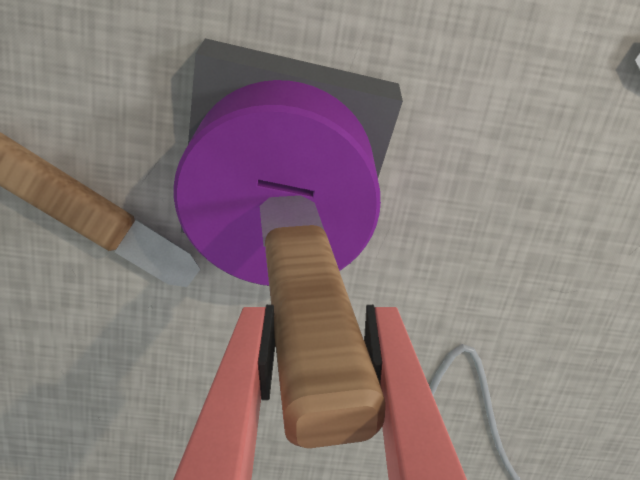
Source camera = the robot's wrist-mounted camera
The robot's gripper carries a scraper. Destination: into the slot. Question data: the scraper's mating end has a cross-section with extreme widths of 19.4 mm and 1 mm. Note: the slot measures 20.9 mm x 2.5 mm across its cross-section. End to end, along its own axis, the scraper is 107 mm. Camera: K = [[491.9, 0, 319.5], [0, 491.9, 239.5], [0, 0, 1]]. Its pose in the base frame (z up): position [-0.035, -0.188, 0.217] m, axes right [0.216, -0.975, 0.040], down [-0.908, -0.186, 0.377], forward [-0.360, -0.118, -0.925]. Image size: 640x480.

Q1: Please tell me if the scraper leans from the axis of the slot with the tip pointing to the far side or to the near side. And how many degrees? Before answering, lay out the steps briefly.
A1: If it were straight, the scraper would be seen about 29° from end-on
It's seen about 23° from end-on
Its rear end leans 29 - 23 = 6° to the near side, so its tip points to the far side
So: 6° to the far side
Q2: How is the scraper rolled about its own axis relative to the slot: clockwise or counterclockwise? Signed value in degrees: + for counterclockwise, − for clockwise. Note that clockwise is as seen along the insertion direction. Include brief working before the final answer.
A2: Across its tip, its midline runs from (269, 198) to (301, 196)
Matched to the slot, that would run from (269, 194) to (300, 199)
So it's rolled about 13° counterclockwise
So: 13
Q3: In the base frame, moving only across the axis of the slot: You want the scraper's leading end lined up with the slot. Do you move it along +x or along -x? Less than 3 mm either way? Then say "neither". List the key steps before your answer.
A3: Move right ≈ -0.3 mm, along [0.07, -1.00, 0.01]
Move to the far side ≈ -2.0 mm, along [-0.98, -0.07, -0.20]
x: -0.3 × 0.07 + -2.0 × -0.98 = 1.9 mm
So: neither
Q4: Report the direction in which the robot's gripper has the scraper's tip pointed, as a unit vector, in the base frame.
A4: [0.07, 0.13, -0.99]
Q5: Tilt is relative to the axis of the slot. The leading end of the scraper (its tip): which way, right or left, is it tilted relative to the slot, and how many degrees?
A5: Left, 8°
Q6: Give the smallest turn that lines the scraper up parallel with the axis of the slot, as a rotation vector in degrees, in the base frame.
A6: [-7, -7, -1]
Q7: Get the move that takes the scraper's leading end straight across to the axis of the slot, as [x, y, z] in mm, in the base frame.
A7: [1.9, 0.5, 0.4]
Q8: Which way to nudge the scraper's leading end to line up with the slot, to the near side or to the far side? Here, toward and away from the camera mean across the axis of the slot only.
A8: Near side
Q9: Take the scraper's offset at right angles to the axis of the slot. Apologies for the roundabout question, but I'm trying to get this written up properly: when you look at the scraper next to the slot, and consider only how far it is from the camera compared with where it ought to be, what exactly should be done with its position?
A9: Move it closer to the camera
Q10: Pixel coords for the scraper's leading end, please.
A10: (285, 197)
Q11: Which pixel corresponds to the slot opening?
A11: (285, 188)
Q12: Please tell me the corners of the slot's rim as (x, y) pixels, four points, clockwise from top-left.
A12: (258, 180), (313, 191), (312, 197), (257, 186)
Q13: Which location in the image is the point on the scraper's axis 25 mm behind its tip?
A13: (292, 226)
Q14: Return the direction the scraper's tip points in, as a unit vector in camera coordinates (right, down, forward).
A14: [-0.15, -0.46, 0.88]
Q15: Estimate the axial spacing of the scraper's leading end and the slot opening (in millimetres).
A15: 2.6
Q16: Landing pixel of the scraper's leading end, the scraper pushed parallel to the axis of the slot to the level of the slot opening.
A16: (285, 193)
